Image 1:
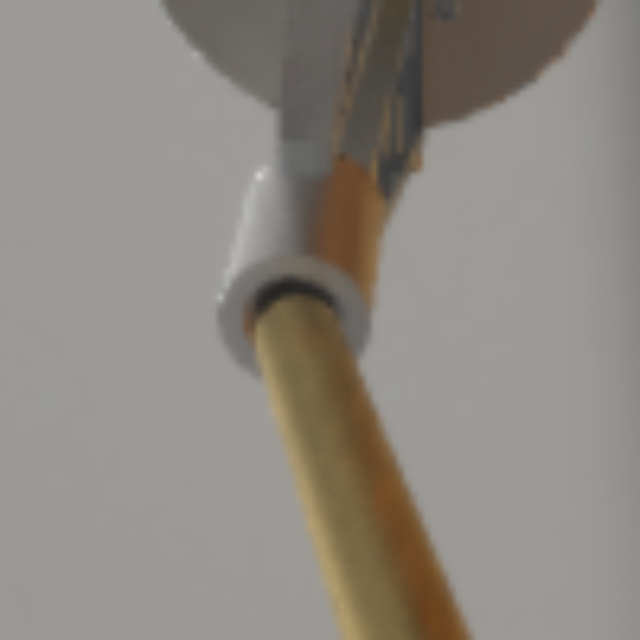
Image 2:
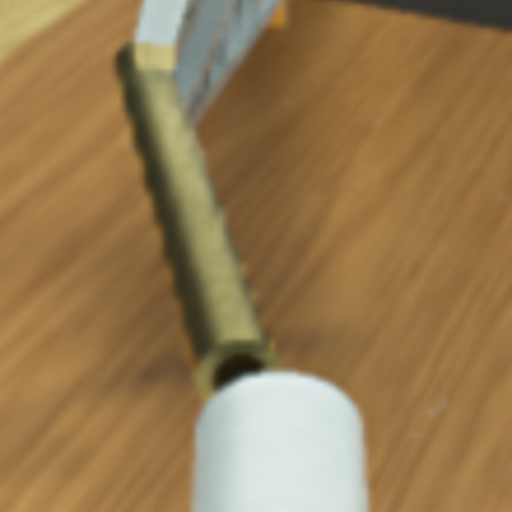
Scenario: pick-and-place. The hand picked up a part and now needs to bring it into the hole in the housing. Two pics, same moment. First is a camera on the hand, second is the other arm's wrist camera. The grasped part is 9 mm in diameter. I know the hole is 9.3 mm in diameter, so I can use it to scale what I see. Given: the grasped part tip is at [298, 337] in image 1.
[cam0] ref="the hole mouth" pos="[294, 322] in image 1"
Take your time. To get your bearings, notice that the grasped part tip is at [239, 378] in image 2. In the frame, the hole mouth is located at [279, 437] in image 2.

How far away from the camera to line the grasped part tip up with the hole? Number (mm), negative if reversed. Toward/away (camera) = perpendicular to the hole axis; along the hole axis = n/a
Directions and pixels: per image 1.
4.3
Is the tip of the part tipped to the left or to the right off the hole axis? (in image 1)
Left
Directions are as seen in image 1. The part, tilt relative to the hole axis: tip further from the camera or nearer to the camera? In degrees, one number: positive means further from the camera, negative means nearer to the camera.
12
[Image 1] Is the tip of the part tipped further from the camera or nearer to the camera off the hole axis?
Further
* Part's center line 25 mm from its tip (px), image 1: [329, 426]
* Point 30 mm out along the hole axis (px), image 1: [264, 474]
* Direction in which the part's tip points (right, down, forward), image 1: [-0.20, -0.21, 0.96]
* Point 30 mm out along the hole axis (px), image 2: [279, 254]
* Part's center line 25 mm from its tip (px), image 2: [207, 277]
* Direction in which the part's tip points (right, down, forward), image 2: [0.17, 0.29, -0.94]
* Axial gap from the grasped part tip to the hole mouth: 10.7 mm
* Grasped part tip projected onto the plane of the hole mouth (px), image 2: [237, 449]
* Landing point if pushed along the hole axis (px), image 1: [307, 288]
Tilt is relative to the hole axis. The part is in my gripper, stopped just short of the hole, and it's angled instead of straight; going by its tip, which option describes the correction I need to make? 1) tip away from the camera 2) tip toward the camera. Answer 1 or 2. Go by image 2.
1
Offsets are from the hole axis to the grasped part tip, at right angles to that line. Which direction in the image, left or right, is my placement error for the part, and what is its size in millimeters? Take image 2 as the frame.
Left, 4.1 mm
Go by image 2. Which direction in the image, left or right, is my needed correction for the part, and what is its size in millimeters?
Right, 4.1 mm
